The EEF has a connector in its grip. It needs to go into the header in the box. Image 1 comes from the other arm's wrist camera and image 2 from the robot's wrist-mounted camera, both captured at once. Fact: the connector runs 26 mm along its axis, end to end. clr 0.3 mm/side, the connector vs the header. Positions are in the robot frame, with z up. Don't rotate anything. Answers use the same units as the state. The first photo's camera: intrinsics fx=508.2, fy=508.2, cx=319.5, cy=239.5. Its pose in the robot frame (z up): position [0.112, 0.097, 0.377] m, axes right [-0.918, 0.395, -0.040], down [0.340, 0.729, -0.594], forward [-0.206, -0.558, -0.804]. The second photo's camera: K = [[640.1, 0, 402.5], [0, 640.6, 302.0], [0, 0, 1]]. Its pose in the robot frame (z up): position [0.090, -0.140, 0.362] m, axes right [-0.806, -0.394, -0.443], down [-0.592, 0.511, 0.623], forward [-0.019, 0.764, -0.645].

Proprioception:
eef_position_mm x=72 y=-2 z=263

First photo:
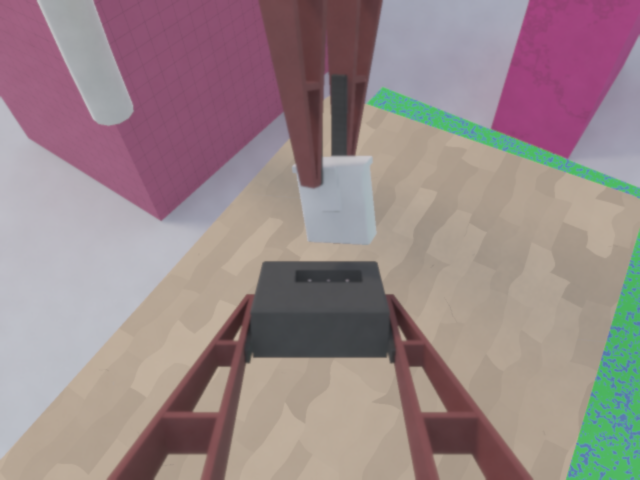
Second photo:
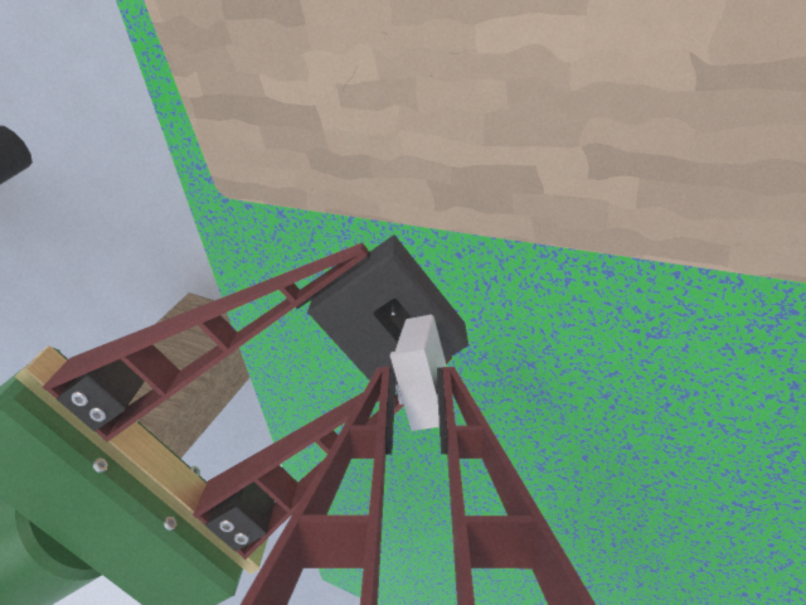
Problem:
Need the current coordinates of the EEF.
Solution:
x=72 y=-2 z=263
